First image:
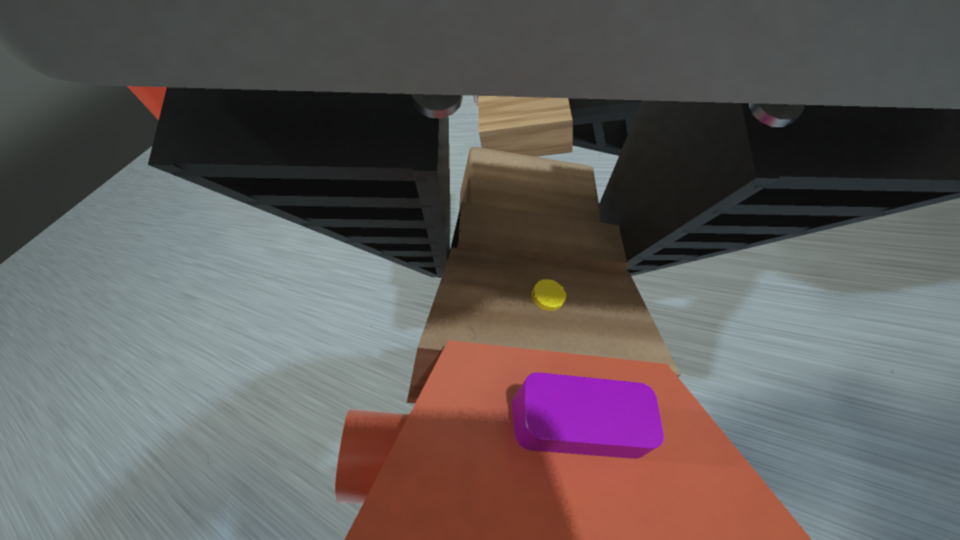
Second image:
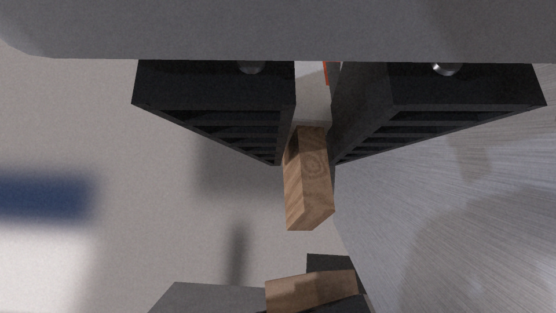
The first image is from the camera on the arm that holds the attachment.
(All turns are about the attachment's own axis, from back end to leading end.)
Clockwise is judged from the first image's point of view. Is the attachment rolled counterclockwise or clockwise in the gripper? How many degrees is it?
9° clockwise
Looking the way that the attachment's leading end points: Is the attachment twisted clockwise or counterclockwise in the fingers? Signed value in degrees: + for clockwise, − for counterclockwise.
+9
